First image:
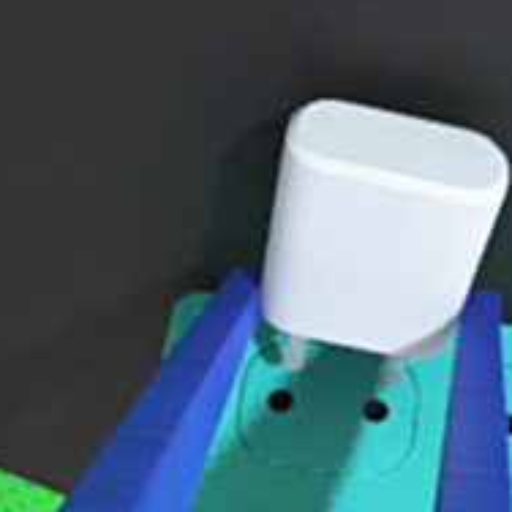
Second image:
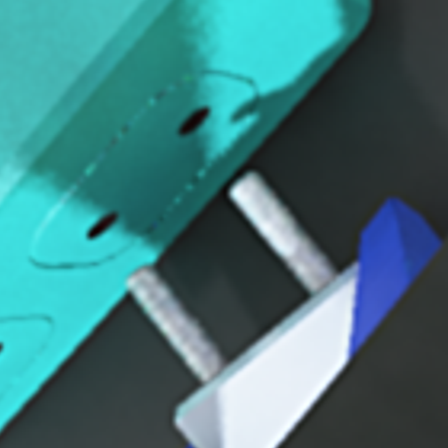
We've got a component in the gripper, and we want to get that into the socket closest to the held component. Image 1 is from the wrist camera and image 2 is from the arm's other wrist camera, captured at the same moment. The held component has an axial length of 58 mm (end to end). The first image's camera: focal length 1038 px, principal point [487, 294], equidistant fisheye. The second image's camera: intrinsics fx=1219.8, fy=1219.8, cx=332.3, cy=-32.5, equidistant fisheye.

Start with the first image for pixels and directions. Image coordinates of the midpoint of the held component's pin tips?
[340, 373]
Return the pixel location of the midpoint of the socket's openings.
[328, 405]
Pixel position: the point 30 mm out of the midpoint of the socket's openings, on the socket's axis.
[331, 326]
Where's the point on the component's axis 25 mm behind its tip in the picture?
[362, 287]
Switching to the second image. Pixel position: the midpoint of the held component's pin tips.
[187, 227]
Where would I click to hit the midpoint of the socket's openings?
[147, 174]
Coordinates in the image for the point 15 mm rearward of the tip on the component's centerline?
[260, 317]
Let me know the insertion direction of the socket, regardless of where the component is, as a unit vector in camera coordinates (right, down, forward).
[-0.66, -0.63, 0.39]
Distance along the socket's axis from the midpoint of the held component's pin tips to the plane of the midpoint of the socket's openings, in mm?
7.6 mm
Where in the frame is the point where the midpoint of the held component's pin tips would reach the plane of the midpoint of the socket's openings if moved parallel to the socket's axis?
[151, 185]
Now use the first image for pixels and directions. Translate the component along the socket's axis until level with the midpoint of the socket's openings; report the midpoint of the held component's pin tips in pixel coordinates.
[339, 391]
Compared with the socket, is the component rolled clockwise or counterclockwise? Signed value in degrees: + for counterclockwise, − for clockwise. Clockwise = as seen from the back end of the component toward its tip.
-2
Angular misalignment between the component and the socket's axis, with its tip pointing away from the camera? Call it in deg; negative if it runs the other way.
-8
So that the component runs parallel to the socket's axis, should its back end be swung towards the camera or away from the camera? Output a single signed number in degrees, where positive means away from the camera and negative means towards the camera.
-8
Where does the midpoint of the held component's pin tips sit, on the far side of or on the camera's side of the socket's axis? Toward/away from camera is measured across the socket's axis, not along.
far side
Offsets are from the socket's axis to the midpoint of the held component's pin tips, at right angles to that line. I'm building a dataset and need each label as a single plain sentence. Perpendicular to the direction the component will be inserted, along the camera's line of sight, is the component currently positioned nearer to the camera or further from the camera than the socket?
It is positioned further from the camera.
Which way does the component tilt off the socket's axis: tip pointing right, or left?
left
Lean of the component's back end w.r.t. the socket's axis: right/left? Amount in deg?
7 deg right
